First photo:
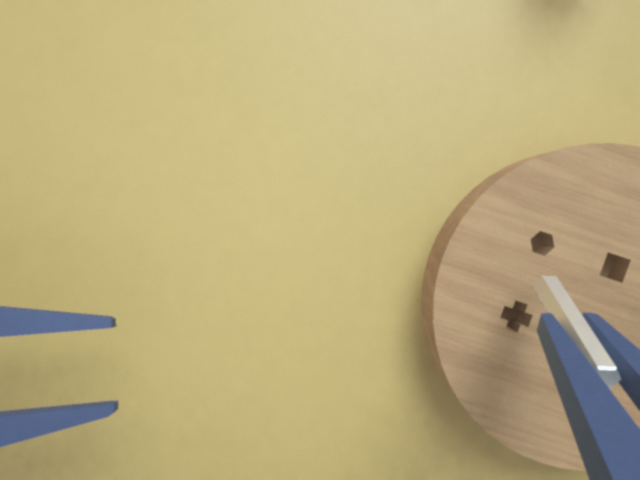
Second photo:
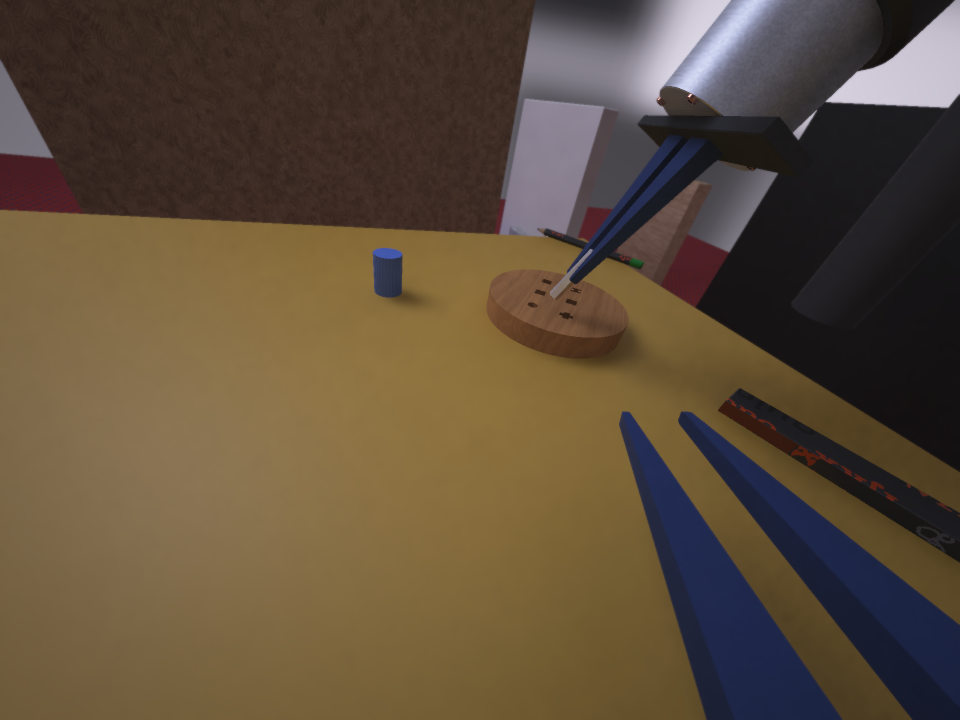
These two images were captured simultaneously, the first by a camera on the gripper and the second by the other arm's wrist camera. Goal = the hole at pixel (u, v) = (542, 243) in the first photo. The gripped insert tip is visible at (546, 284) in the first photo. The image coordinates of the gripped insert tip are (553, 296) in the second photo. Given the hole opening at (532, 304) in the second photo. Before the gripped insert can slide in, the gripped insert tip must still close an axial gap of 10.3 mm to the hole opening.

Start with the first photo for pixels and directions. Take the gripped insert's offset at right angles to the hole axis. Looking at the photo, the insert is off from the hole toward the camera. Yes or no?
Yes
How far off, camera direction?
1.3 mm too close to the camera.
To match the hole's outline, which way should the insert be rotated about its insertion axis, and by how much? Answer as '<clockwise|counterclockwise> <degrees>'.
clockwise 18
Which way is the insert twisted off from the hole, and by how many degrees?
Counterclockwise, 18°
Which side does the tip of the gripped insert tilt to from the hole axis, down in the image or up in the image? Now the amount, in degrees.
25° up
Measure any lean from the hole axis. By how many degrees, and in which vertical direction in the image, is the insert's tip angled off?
25° up
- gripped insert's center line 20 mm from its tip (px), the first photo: (573, 330)
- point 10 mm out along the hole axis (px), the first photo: (559, 245)
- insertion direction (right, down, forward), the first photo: [-0.01, -0.06, 1.00]
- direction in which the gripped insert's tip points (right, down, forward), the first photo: [0.09, -0.47, 0.88]
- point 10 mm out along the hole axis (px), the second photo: (536, 291)
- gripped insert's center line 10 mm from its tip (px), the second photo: (564, 285)
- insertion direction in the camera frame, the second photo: [-0.15, 0.79, 0.60]
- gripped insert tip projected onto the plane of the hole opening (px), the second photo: (549, 310)
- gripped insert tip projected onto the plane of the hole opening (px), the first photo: (529, 279)
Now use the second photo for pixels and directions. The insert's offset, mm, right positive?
11.6 mm
